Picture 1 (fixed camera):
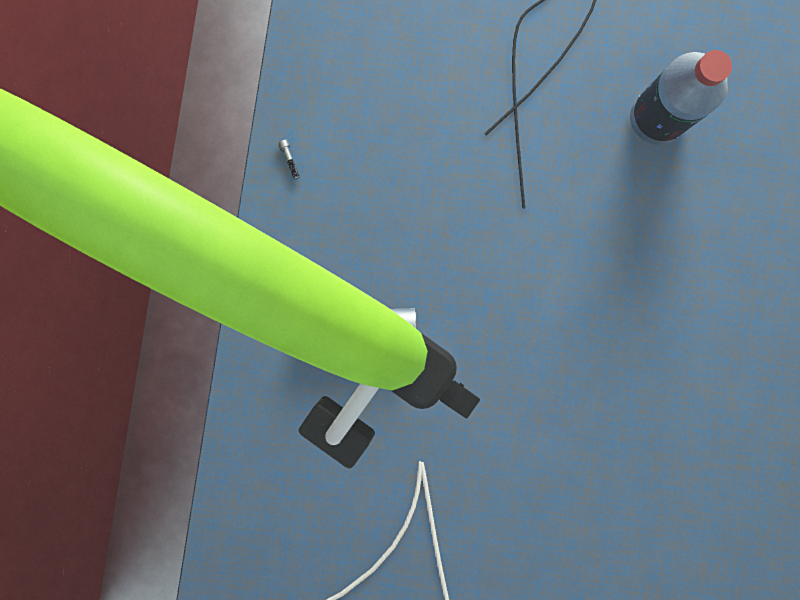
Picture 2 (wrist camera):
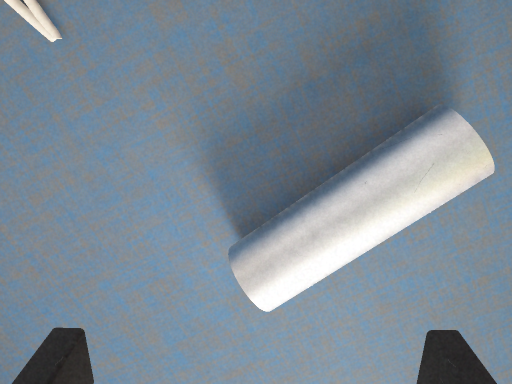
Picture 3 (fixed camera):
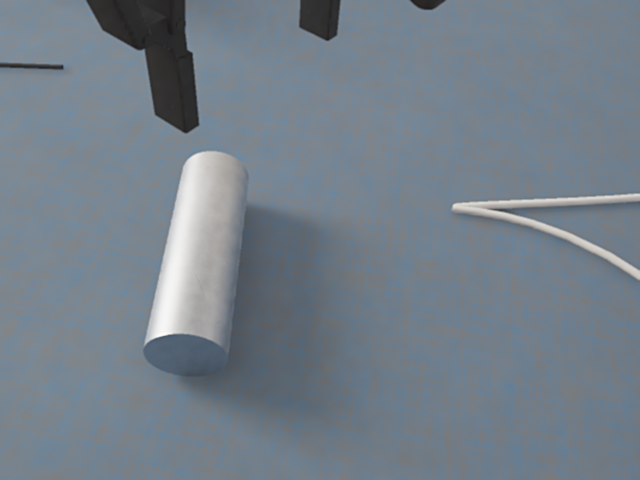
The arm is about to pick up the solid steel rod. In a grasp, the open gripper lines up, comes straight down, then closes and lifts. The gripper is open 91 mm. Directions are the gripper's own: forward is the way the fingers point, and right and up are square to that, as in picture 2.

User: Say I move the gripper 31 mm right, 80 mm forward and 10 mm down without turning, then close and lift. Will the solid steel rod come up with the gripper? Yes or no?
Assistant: No

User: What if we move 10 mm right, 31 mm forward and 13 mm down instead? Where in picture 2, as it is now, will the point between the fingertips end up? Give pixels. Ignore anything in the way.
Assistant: (281, 321)

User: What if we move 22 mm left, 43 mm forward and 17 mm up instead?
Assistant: (196, 231)

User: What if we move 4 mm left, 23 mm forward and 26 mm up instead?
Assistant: (243, 234)
